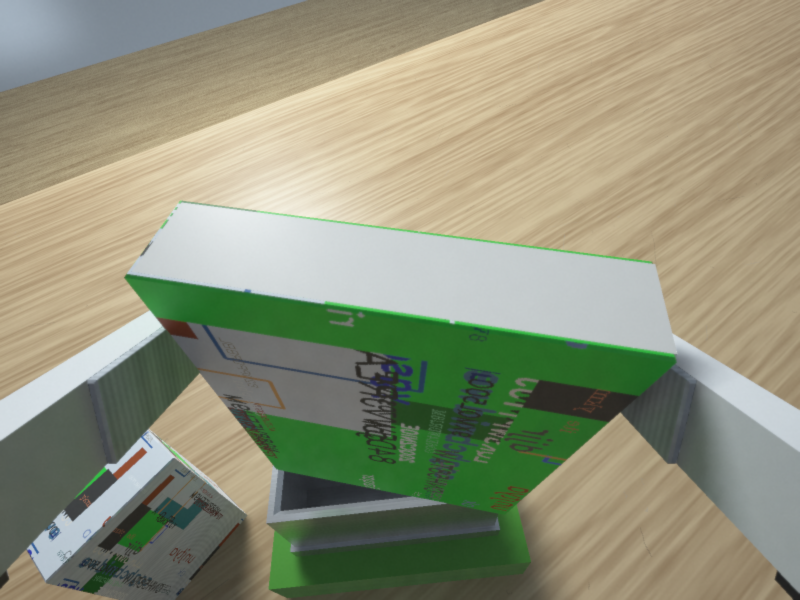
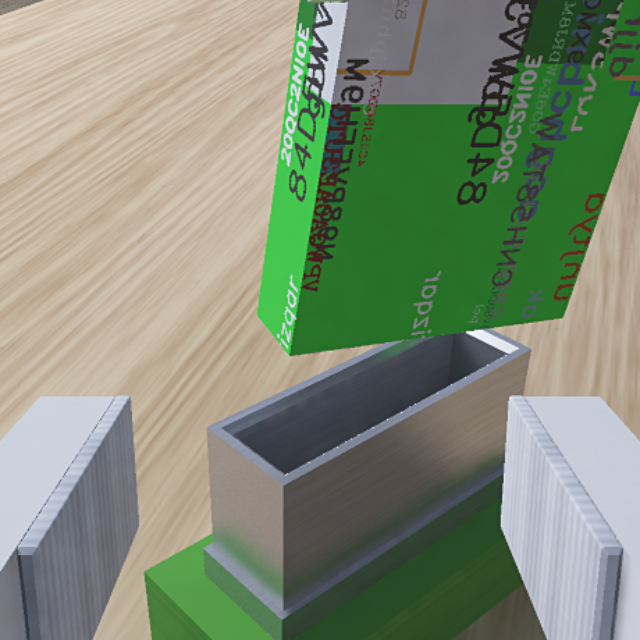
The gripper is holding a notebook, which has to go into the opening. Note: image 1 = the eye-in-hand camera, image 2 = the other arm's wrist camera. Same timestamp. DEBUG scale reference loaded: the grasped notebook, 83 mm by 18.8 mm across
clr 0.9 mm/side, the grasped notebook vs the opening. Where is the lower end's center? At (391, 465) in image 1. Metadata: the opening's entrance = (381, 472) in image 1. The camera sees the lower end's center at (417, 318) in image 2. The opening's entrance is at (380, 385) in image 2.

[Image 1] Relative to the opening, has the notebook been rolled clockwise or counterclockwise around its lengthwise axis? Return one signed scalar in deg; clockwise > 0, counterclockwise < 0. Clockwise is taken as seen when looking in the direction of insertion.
15
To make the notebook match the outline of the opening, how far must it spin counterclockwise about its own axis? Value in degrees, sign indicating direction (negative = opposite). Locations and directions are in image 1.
15
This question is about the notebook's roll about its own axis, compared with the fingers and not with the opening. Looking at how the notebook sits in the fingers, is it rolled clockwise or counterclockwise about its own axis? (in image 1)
clockwise
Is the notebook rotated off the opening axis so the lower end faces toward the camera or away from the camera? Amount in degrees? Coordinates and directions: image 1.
away, 6°
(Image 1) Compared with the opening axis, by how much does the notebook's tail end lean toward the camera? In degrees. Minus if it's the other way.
6
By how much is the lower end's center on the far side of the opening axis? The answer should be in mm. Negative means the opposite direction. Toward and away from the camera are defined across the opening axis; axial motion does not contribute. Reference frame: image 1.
-6.7
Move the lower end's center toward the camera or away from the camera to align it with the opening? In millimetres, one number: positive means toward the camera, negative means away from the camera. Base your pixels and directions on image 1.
-6.7
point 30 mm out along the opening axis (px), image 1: (371, 442)
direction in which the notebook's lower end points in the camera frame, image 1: [0.00, 0.60, 0.80]
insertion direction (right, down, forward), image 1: [0.10, 0.66, 0.74]
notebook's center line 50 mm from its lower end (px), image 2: (464, 129)
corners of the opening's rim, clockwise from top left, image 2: (232, 428), (455, 320), (509, 347), (285, 468)
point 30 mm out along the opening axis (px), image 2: (388, 286)
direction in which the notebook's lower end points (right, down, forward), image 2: [-0.16, 0.82, 0.54]
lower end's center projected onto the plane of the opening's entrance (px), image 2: (411, 385)
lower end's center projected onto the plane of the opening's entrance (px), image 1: (397, 483)
